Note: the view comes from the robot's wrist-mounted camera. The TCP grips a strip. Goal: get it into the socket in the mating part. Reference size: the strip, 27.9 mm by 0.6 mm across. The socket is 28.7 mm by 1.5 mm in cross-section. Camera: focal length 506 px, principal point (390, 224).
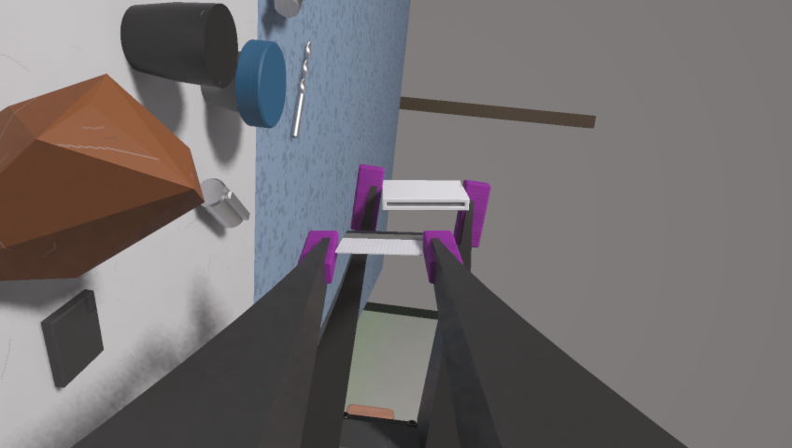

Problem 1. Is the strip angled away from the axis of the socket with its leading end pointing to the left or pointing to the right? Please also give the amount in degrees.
right, 4°
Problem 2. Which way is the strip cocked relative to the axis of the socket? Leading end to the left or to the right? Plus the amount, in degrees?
right, 4°
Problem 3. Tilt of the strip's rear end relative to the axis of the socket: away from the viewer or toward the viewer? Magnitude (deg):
toward, 7°
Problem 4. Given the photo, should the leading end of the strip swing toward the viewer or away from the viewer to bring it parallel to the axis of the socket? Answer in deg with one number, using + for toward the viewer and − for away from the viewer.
7
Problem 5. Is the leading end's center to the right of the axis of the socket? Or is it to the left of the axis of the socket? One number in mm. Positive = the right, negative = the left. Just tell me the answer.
-16.3
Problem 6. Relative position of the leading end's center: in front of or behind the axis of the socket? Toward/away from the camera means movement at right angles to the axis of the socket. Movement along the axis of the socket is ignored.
behind
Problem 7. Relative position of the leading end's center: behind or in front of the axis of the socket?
behind
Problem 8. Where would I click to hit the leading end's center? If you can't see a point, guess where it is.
(384, 232)
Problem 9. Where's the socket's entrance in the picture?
(425, 204)
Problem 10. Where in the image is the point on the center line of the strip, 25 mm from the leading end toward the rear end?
(378, 252)
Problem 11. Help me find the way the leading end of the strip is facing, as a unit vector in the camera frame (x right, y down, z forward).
[0.06, -0.25, 0.97]
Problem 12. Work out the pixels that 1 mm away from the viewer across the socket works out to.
2.6
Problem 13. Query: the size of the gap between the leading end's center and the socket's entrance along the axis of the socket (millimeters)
3.9 mm
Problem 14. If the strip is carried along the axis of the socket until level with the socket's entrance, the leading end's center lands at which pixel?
(384, 228)
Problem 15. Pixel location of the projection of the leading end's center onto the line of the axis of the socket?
(426, 208)
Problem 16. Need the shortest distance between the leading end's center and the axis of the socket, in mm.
17.9 mm
